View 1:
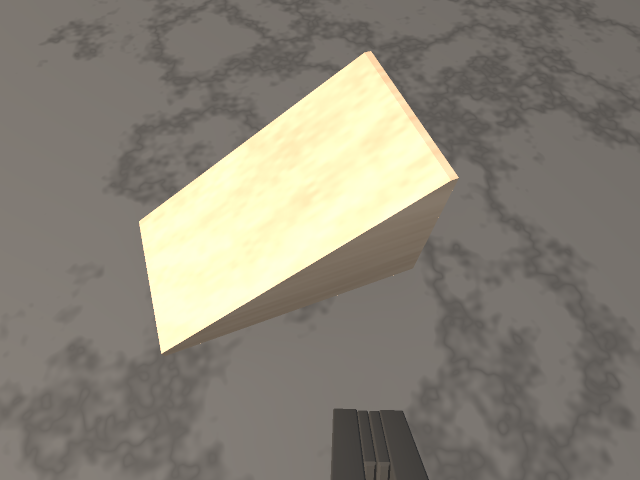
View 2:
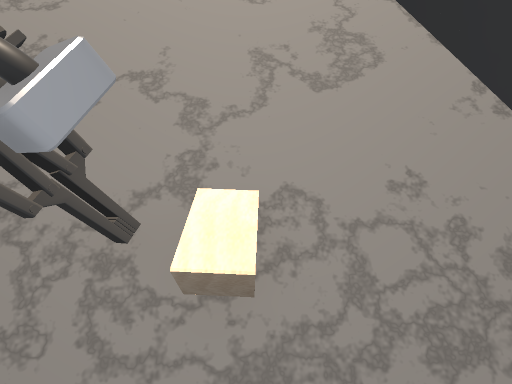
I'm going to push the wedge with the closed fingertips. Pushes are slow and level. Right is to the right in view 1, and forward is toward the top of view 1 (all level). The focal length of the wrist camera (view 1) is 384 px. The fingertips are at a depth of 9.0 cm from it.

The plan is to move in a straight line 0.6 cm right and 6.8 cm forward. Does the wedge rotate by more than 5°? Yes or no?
Yes

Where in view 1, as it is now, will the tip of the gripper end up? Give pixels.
[373, 205]

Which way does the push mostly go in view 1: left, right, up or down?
up

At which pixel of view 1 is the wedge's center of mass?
[305, 209]

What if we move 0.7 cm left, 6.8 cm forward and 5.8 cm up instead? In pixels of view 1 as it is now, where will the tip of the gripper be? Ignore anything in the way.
[341, 33]

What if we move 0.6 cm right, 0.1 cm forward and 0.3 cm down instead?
[389, 443]

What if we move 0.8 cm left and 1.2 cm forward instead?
[330, 391]
